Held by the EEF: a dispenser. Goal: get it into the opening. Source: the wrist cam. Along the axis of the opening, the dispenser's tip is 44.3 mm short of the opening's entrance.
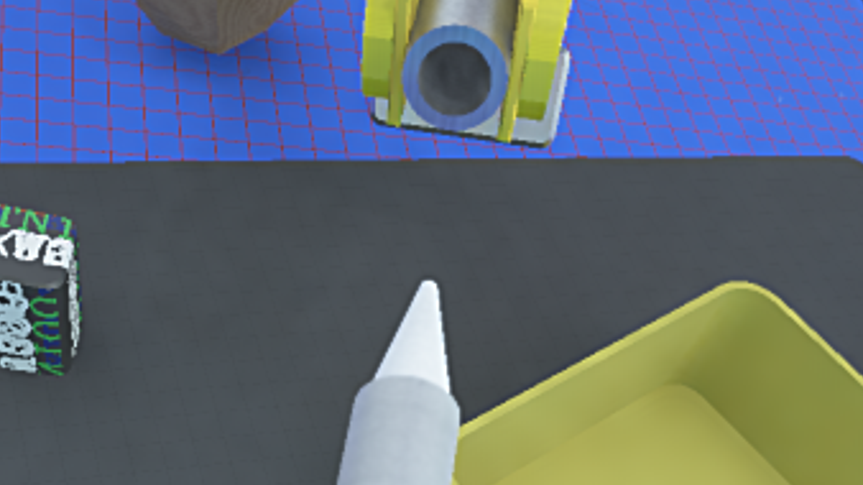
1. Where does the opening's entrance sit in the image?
(454, 80)
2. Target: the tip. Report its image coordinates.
(428, 287)
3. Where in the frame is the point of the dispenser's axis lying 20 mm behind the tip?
(408, 401)
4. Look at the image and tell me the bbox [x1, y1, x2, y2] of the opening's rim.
[417, 41, 491, 116]
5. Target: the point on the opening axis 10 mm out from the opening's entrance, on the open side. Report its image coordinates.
(446, 120)
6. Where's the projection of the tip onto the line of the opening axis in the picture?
(416, 279)
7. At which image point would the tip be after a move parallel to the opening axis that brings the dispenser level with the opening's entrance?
(465, 88)
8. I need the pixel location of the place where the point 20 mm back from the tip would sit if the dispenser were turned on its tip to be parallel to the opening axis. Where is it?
(408, 399)
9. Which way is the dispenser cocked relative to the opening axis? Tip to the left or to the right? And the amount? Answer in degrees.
0 degrees
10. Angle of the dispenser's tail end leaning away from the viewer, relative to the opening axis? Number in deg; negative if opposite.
1
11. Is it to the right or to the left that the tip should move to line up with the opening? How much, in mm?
left, 1.8 mm
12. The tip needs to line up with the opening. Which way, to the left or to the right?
left
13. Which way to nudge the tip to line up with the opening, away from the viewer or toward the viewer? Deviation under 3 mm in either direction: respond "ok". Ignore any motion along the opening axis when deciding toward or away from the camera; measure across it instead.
ok
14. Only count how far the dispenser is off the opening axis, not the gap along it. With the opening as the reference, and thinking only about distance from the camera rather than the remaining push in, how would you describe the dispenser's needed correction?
Closer to the camera
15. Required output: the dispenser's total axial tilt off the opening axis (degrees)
1 degree
